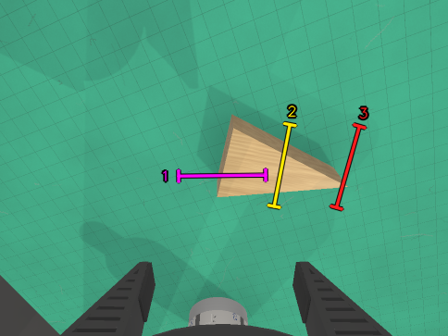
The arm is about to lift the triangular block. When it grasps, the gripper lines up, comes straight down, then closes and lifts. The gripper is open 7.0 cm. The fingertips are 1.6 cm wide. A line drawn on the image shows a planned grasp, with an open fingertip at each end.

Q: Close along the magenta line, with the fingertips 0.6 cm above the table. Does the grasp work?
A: No.
